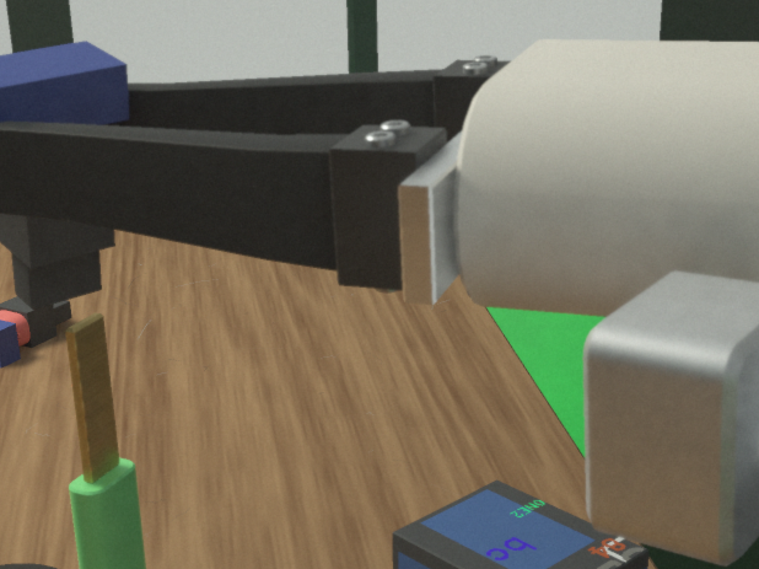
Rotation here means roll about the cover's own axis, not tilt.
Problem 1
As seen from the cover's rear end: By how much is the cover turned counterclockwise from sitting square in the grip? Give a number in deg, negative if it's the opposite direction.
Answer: -30.7

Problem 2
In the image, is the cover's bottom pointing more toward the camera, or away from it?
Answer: Away

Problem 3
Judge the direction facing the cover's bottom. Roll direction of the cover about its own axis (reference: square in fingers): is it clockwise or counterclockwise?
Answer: Counterclockwise
